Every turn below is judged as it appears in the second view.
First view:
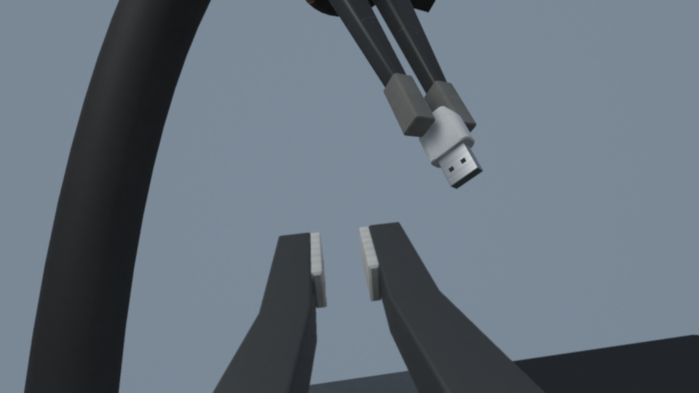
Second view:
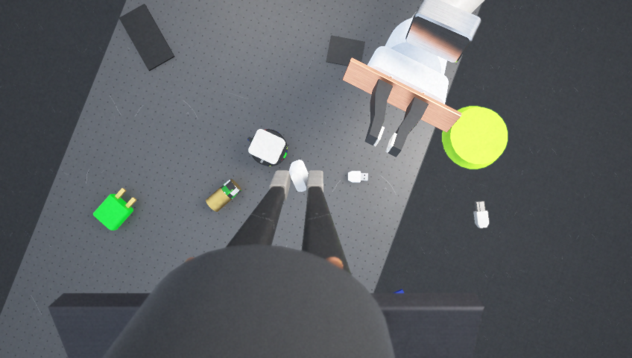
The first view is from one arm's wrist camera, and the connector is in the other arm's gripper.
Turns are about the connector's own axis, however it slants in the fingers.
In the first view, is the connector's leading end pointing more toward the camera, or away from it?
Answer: toward
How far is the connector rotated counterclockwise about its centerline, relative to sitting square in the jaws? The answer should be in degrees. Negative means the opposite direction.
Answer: 21
